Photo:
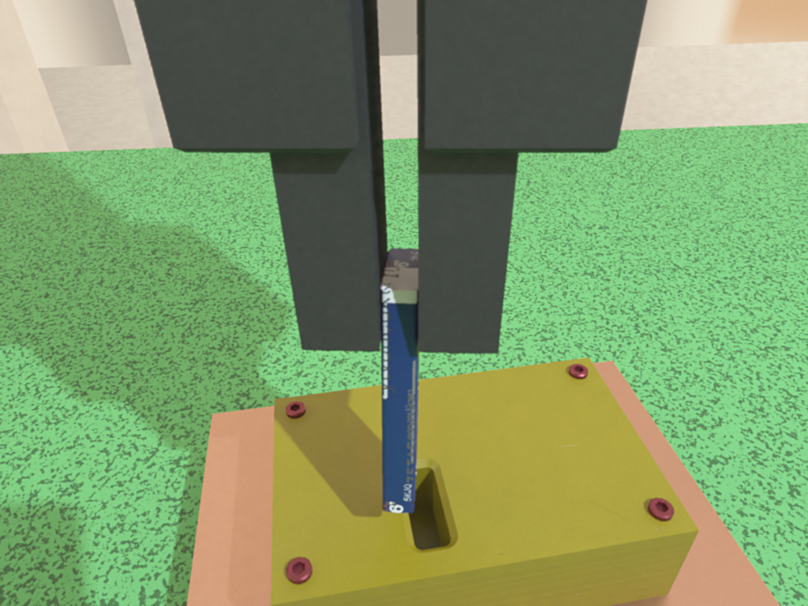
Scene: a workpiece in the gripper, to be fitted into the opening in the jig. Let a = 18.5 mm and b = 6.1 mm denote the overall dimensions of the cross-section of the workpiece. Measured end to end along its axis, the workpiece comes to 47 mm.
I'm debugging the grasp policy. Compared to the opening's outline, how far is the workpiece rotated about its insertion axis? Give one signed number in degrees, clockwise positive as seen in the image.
12.4°
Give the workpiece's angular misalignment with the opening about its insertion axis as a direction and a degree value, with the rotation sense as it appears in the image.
clockwise 12.4 deg
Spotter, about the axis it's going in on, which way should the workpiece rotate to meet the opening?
Counterclockwise
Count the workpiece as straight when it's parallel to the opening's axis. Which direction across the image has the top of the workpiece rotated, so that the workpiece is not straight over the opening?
Right
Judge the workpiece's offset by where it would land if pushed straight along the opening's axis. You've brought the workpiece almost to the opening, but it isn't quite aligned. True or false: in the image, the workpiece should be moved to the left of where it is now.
False
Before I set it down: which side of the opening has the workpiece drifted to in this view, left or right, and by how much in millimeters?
Left, 5 millimeters
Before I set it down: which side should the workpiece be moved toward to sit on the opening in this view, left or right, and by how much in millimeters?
Right, 5 millimeters
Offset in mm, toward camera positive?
1 mm
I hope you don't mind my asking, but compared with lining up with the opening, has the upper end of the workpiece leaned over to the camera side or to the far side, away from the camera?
Far side
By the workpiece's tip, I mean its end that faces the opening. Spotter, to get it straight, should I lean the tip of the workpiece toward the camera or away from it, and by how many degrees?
Away from the camera, 10.6°
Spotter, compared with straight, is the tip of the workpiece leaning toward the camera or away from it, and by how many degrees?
Toward the camera, 10.6°
